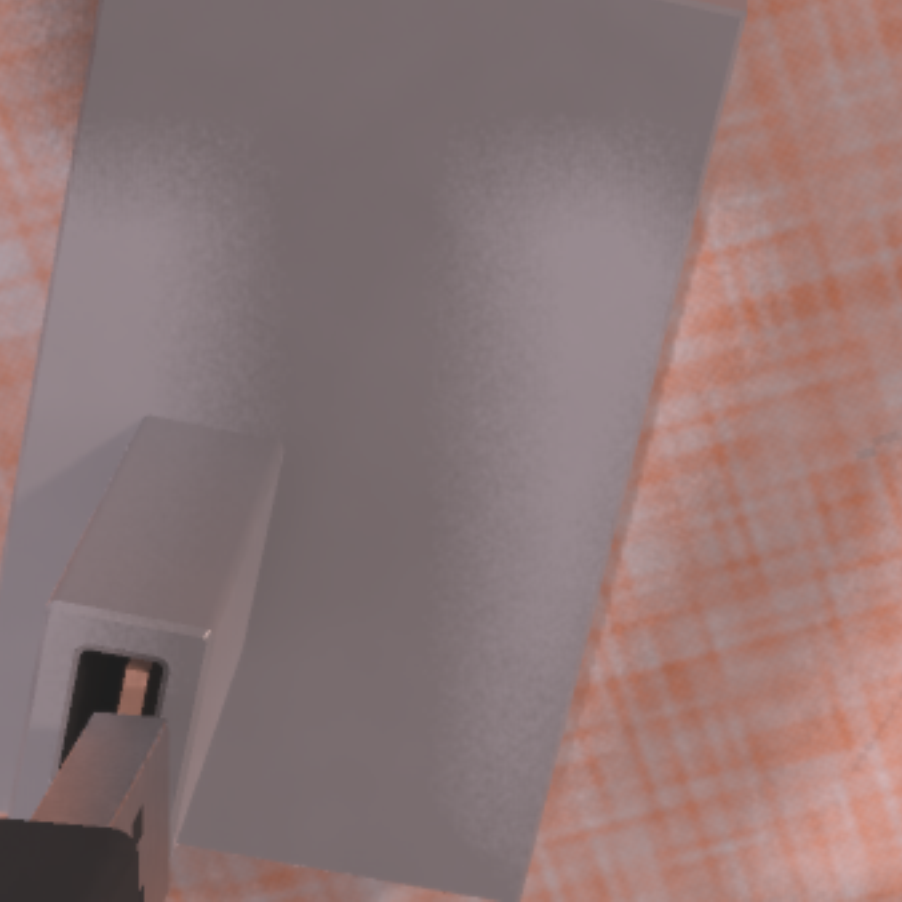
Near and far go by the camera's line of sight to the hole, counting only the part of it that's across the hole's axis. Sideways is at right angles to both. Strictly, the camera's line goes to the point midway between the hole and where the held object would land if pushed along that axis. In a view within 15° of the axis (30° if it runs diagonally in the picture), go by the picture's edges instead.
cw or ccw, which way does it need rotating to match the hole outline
cw
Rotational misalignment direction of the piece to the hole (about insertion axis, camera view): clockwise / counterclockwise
counterclockwise
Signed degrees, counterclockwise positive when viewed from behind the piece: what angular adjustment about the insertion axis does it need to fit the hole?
-10
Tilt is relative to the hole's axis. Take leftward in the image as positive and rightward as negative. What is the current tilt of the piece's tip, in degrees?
-5°
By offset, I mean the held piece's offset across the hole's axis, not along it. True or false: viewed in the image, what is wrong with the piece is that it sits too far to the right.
True
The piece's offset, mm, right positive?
2.7 mm
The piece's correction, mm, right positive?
-2.7 mm
